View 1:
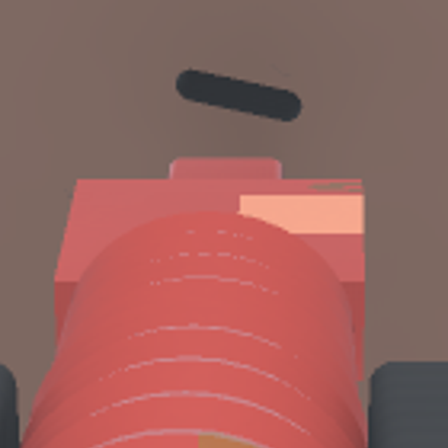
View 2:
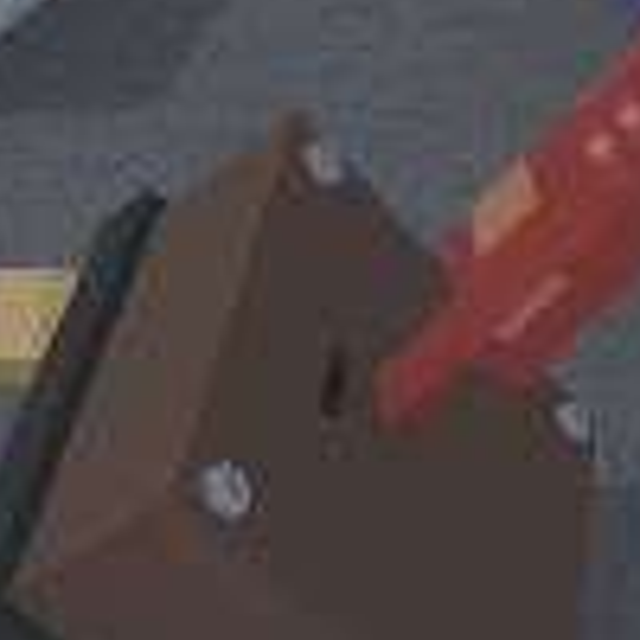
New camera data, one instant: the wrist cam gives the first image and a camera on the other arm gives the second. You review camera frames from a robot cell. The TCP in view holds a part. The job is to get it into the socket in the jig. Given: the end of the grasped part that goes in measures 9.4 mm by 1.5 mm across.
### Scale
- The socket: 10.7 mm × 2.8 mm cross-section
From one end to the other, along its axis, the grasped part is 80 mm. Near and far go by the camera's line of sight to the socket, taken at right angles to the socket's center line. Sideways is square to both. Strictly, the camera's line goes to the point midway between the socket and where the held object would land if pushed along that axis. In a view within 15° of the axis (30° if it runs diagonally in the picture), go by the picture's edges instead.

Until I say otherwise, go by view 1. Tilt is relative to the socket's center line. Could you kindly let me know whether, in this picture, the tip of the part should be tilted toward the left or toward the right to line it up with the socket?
The tip should be tilted toward the right.
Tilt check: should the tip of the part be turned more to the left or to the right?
right
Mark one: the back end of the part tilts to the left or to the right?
right
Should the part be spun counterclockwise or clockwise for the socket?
Clockwise
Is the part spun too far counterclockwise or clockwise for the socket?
Counterclockwise
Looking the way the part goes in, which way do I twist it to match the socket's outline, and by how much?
Clockwise, 10°
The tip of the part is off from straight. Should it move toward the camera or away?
toward
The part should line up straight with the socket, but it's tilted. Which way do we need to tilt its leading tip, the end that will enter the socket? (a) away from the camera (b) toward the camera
b
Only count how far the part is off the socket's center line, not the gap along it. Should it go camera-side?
Yes.
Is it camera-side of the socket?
No.
